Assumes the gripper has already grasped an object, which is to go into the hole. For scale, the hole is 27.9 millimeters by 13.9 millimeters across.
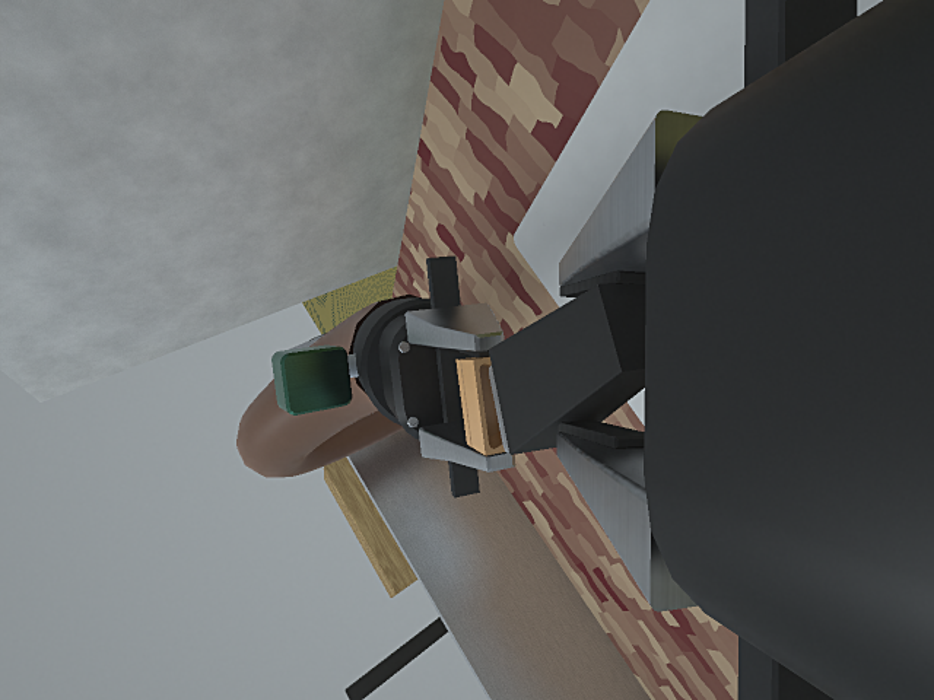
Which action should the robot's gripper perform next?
Swing the object's tail end 17° down in the image and 6° farther from the camera, pivoting on its tip. Then slide it straight in.
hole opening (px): [504, 403]
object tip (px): [515, 407]
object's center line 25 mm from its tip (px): [545, 386]
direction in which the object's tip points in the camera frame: [-0.24, 0.31, 0.92]
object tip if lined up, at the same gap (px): [515, 406]
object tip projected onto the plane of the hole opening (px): [504, 404]
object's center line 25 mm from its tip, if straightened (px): [549, 416]
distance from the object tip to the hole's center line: 0 mm
